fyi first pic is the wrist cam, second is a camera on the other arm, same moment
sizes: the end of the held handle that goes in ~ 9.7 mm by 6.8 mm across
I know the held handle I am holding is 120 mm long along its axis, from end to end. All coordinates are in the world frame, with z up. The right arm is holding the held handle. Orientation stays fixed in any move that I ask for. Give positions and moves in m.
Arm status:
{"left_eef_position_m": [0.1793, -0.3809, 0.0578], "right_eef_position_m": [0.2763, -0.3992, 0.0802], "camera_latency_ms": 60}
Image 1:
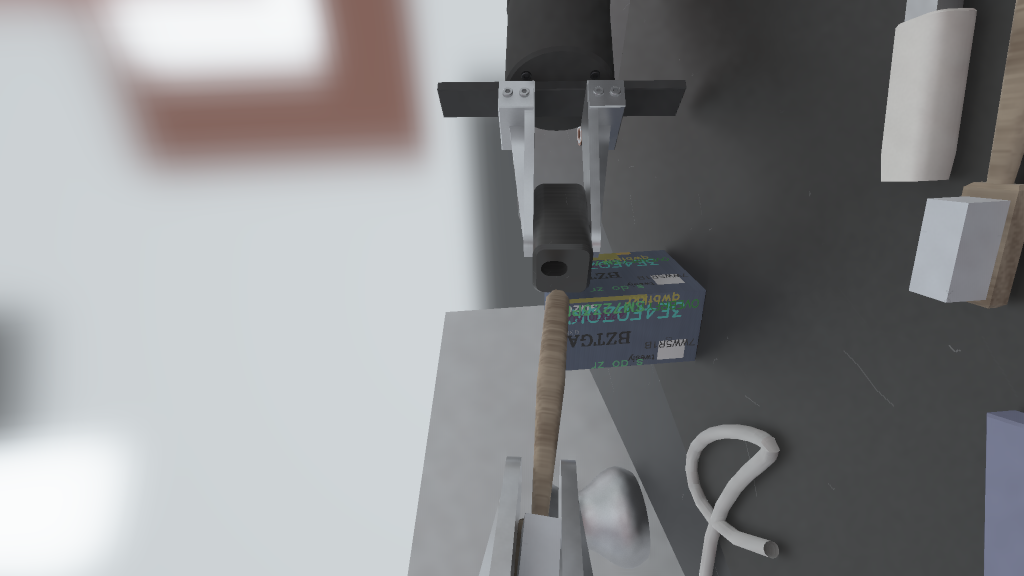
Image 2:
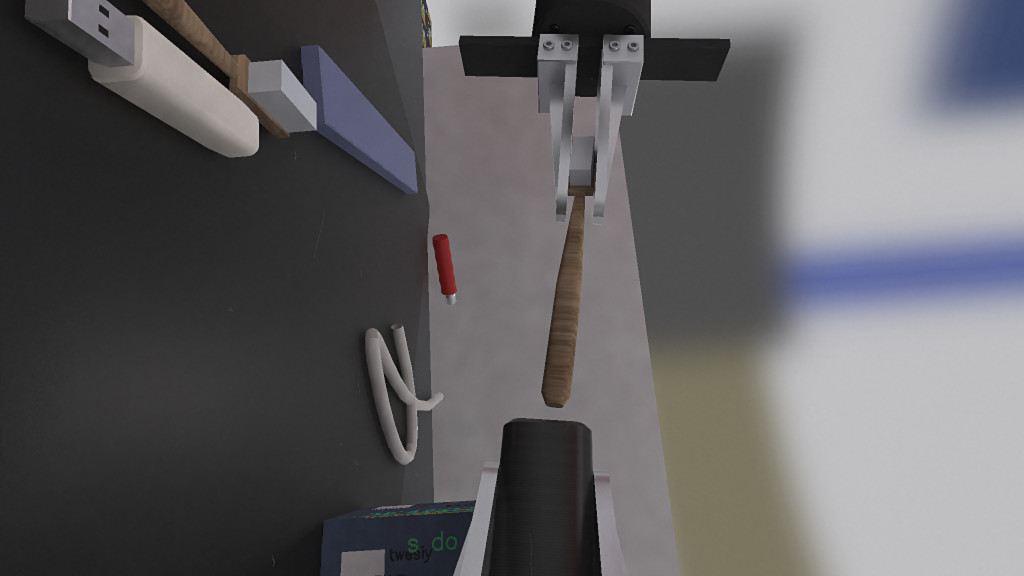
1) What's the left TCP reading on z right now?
0.0578 m
